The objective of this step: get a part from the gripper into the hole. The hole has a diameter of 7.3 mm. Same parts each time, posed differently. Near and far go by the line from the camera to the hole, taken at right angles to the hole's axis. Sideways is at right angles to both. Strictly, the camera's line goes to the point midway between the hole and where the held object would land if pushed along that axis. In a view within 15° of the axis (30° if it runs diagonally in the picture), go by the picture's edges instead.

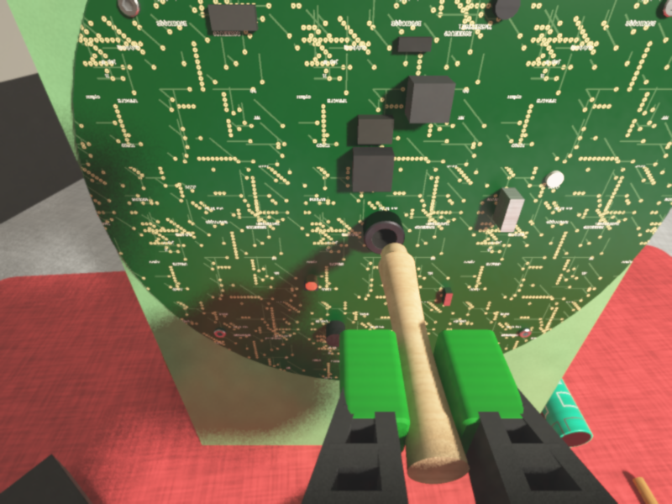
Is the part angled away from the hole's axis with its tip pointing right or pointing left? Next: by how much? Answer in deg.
0°
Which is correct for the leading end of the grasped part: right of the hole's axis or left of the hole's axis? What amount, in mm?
right, 2 mm
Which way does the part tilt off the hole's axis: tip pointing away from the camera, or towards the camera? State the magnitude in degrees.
0°
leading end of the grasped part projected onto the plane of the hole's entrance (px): (389,230)

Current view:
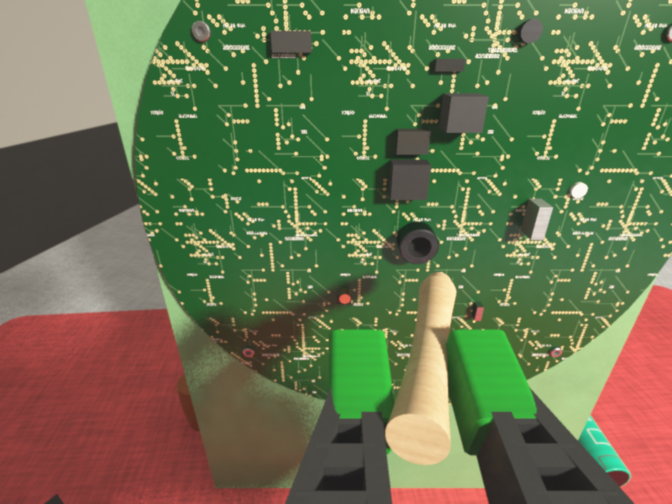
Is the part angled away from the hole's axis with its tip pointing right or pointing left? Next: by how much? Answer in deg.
right, 12°
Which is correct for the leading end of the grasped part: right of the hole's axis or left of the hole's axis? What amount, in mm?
right, 1 mm
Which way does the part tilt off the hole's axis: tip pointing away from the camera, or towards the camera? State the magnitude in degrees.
away, 14°
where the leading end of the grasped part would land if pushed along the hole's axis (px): (426,256)
